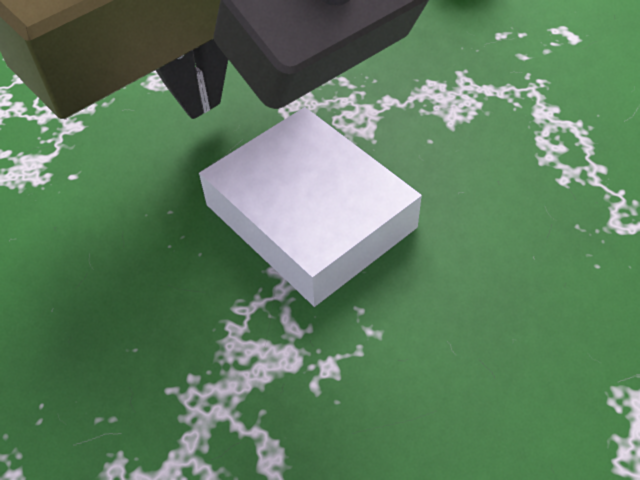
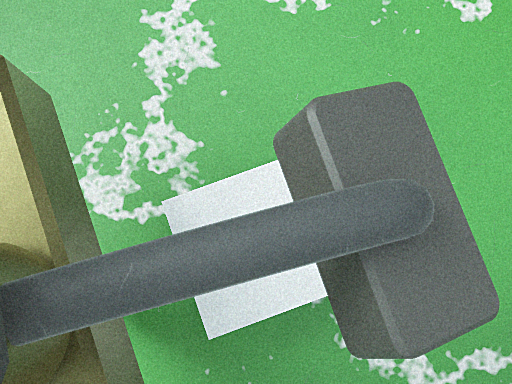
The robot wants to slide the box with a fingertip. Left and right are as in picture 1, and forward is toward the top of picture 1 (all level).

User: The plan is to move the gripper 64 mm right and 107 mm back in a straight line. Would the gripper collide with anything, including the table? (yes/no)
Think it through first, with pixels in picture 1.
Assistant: Path of the gripper's tip: (204, 110) to (328, 276)
Height above the table: 11 mm to 11 mm
After 43 mm, a finger hits the box at (224, 158).
Answer: yes
